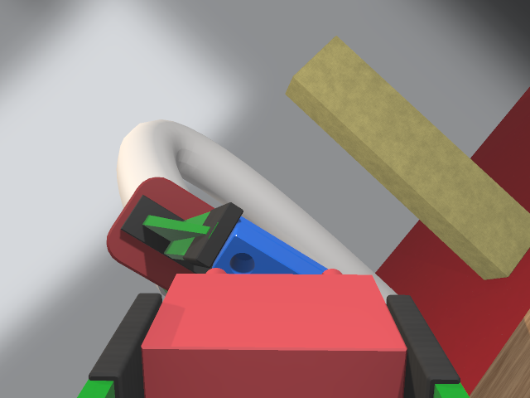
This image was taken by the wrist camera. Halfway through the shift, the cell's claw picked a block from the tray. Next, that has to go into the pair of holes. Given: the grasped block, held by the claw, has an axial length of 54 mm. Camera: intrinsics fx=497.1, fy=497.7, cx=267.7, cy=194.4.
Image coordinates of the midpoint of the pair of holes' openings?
[288, 292]
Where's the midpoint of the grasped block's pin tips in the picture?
[274, 278]
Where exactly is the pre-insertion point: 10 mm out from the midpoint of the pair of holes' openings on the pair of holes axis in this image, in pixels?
[289, 305]
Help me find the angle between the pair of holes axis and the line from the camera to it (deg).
25
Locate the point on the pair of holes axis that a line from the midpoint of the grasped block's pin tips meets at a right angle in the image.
[289, 300]
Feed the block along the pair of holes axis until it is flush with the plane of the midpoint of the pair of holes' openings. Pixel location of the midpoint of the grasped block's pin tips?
[274, 271]
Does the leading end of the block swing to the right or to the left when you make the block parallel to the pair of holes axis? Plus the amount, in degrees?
0°
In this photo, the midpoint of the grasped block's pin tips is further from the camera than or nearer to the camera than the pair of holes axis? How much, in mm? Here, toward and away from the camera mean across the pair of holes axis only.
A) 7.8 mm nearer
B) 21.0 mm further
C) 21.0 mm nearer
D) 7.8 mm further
A
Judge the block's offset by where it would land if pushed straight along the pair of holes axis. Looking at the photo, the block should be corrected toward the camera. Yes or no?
No
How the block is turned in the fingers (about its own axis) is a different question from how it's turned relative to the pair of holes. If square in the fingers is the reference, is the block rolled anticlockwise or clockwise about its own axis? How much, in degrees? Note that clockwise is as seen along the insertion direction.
0°
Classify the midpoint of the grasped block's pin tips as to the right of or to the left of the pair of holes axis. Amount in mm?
4.7 mm left
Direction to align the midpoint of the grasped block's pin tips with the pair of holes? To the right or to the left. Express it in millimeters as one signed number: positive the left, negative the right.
-4.7
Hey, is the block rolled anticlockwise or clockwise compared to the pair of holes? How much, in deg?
32° anticlockwise
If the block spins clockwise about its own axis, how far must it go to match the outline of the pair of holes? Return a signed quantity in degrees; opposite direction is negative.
+32
